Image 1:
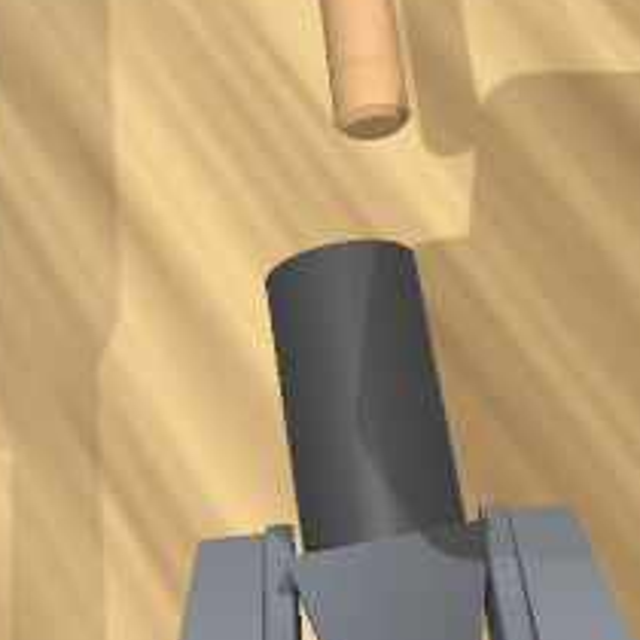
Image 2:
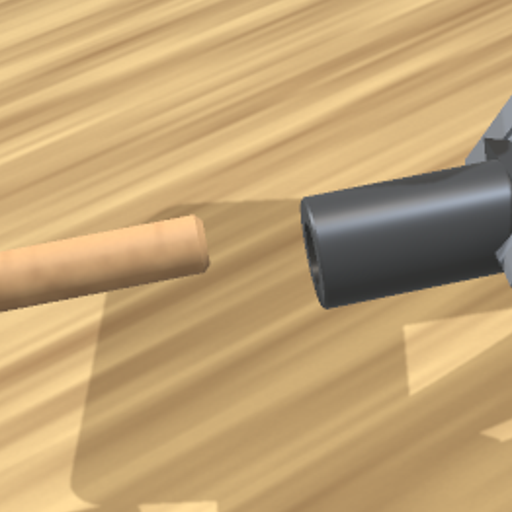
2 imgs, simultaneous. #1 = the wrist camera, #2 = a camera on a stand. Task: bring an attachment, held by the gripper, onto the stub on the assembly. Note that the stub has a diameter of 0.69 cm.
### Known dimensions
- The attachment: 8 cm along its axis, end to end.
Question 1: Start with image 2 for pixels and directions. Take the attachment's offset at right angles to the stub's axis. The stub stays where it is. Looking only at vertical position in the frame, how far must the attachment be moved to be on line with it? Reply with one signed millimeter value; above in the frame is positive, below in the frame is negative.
+4 mm

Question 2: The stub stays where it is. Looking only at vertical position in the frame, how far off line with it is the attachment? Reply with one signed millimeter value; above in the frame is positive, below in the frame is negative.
-4 mm

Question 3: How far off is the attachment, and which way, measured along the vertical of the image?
4 mm toward the bottom

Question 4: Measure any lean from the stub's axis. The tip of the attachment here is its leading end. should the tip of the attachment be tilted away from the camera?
yes

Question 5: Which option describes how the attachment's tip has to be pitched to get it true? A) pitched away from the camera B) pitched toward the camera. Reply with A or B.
A

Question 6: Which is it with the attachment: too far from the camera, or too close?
Too close to the camera, 3 mm.

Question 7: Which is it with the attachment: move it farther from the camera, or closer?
Move it farther from the camera, 3 mm.

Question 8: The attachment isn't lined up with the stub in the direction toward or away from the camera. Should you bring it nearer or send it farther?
Farther
